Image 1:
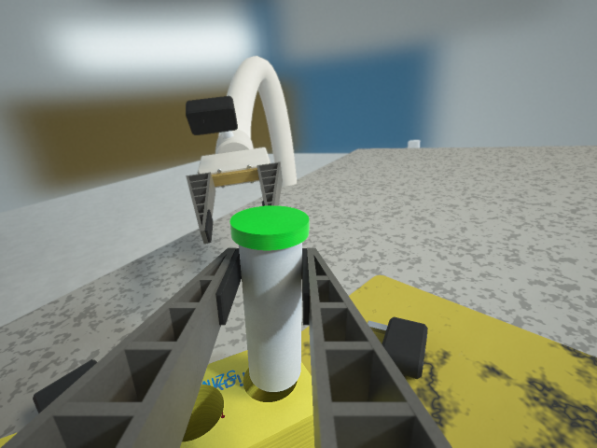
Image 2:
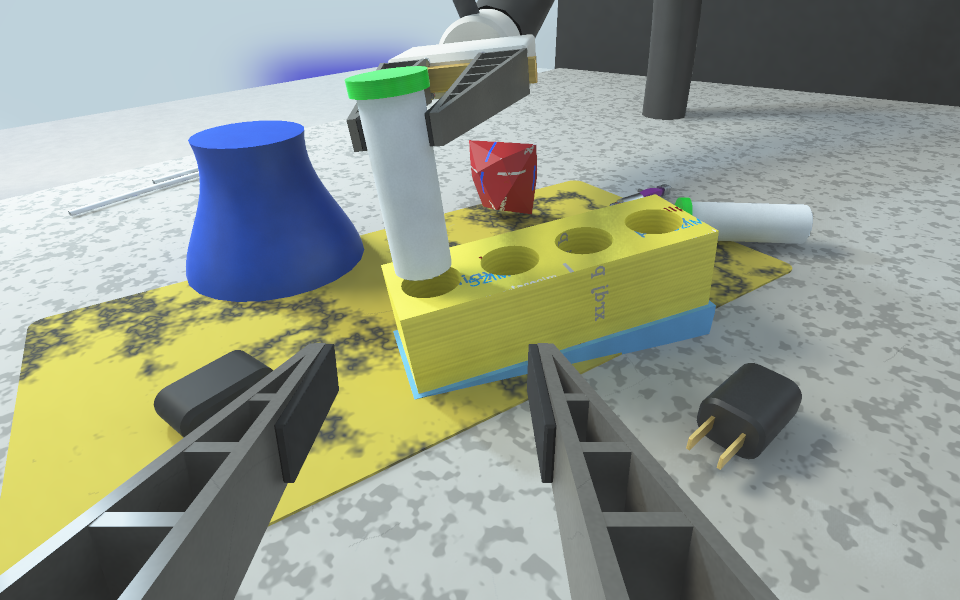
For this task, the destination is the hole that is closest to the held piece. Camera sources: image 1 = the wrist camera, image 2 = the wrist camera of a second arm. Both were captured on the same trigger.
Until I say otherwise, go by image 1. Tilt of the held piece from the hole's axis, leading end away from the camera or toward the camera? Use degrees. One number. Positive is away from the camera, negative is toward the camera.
3

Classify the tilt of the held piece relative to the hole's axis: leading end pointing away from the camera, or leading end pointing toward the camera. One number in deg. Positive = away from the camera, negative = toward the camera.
3

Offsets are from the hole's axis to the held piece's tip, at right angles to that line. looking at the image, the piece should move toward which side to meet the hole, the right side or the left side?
the left side

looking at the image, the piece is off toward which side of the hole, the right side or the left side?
the right side

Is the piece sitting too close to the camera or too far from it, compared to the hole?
Too close

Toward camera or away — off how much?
1.4 mm toward the camera.
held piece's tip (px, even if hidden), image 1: (275, 369)
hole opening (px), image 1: (270, 377)
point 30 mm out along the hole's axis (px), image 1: (268, 331)
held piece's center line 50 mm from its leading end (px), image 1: (272, 289)
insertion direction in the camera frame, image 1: [0.00, 0.94, 0.33]
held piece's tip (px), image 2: (423, 268)
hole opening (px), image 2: (431, 281)
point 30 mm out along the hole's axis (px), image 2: (419, 223)
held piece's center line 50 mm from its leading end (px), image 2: (403, 162)
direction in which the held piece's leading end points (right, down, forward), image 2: [0.12, 0.85, 0.51]
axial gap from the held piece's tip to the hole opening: 6.5 mm
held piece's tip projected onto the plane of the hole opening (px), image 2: (426, 280)
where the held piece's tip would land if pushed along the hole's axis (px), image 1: (275, 379)
